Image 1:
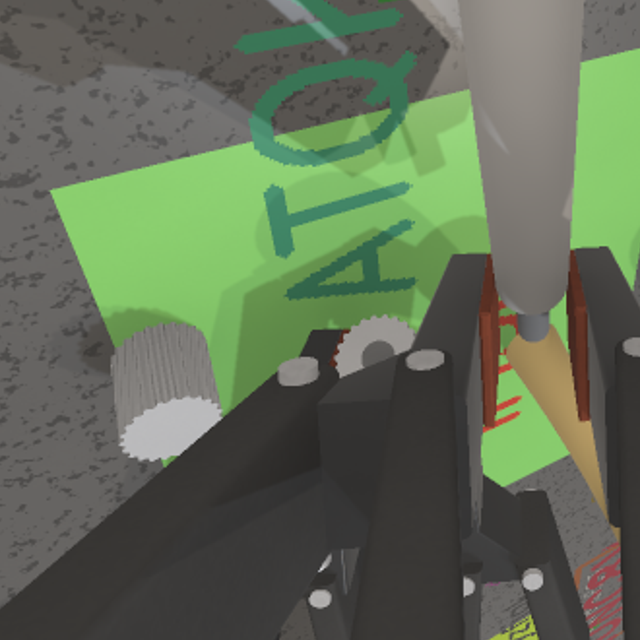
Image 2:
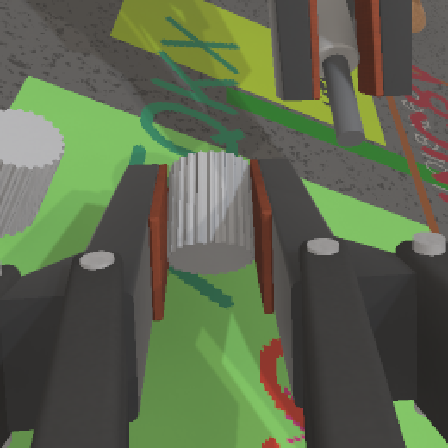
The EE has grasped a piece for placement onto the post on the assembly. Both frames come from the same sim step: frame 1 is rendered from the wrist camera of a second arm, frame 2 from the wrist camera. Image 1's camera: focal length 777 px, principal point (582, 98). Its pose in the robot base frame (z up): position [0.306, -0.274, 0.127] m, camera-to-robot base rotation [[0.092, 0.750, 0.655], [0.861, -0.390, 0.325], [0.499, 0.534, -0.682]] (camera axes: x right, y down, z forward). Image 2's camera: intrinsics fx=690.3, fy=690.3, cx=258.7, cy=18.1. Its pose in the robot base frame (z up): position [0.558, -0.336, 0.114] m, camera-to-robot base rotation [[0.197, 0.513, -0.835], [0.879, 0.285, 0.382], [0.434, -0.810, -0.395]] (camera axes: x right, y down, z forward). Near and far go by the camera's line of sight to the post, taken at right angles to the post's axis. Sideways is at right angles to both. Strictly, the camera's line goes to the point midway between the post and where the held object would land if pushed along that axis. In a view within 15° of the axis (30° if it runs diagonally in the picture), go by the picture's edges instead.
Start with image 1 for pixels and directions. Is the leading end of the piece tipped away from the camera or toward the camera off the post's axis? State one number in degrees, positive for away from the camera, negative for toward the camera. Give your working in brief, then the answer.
Leading end at (378, 357)
10 mm back along its center line: (385, 367)
If it were straight, that would be at (386, 371)
The difference has a component of 4.6 px away from the camera
At about 4.48 px/mm, that's 4.6 / 4.48 = 1.0 mm
Its back end leans asin(1.0 / 10) = 6° that way, so its leading end points toward the camera
Final answer: -6
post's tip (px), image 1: (533, 326)
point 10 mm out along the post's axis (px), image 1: (534, 343)
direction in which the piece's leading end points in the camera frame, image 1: [0.08, -0.51, -0.86]
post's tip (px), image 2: (350, 139)
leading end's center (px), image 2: (210, 170)
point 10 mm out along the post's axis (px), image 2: (358, 176)
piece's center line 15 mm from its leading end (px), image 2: (210, 238)
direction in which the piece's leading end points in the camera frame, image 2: [-0.05, -0.77, 0.64]
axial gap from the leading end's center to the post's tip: 7.6 mm
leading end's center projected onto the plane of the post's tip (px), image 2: (209, 141)
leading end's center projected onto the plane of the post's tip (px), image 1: (371, 344)
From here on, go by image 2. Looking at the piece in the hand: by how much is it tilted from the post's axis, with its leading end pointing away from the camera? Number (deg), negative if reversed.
-5
